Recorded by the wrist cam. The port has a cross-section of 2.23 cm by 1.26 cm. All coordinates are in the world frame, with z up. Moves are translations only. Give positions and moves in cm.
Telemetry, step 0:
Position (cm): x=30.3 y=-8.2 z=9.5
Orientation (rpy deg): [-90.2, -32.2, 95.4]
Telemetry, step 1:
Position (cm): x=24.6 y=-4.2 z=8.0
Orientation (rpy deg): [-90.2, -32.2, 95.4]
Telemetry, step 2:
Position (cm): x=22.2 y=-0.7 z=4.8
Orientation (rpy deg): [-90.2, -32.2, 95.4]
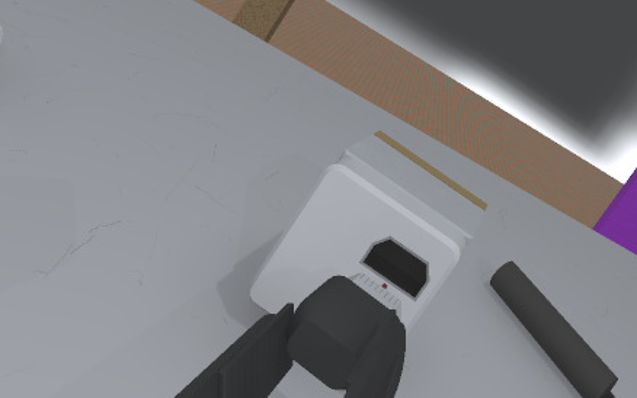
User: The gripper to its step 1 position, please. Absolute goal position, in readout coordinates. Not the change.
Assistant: x=24.6 y=-4.2 z=8.0

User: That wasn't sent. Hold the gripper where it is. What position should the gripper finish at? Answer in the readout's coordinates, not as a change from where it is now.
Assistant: x=22.2 y=-0.7 z=4.8

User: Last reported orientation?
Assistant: [-90.2, -32.2, 95.4]
